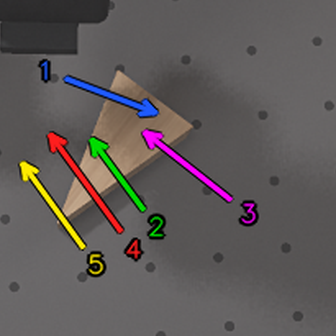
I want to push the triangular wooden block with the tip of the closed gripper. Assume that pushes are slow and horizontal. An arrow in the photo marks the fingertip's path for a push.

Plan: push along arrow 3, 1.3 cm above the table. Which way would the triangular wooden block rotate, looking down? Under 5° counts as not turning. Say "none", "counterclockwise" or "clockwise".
counterclockwise
